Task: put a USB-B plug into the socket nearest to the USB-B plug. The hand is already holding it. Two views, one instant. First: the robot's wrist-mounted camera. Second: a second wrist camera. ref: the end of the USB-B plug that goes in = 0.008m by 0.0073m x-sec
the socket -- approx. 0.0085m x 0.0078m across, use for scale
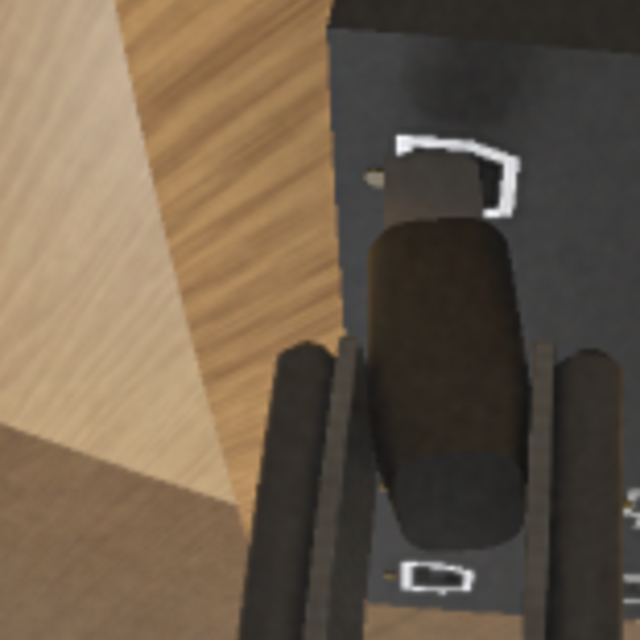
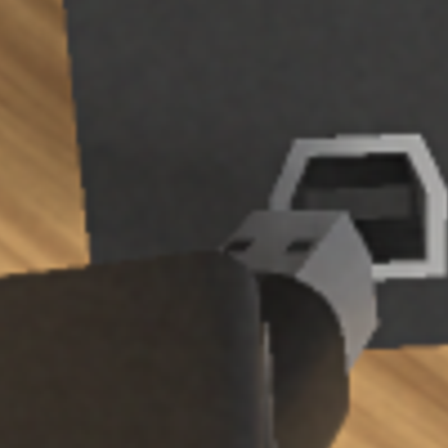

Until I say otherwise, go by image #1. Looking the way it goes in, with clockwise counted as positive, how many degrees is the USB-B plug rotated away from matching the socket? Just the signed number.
-6
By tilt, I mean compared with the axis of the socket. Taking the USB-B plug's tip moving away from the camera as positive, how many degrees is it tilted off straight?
18°
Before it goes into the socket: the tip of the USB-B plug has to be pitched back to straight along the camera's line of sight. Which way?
Toward the lens
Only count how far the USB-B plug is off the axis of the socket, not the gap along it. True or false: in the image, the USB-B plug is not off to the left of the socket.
False
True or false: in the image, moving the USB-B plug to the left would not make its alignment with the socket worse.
False
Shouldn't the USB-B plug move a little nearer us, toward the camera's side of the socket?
No
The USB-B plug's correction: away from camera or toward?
Away from the camera.
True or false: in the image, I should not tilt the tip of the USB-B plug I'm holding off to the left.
True
